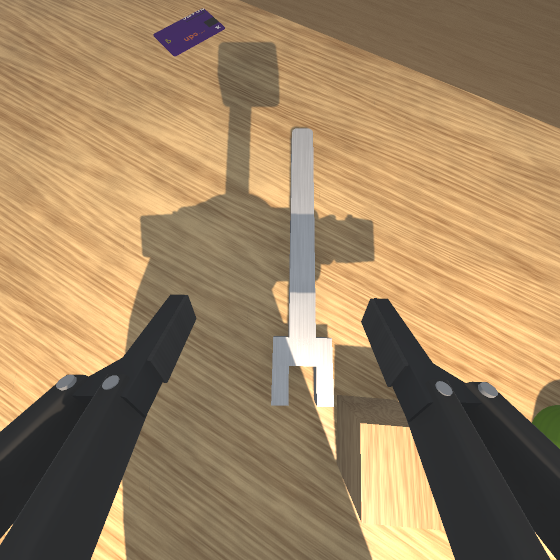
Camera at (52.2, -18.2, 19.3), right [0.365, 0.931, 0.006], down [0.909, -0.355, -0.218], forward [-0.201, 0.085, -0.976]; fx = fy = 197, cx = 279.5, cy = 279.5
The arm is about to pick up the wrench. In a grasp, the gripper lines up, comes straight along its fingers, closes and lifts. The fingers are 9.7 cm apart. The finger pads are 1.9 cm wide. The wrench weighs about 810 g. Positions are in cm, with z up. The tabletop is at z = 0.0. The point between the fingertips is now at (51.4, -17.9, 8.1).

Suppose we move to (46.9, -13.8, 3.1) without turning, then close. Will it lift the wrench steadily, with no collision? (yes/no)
no

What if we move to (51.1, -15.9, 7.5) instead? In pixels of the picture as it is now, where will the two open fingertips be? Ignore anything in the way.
(227, 291) and (386, 294)

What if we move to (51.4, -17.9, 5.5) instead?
(209, 310) and (348, 312)
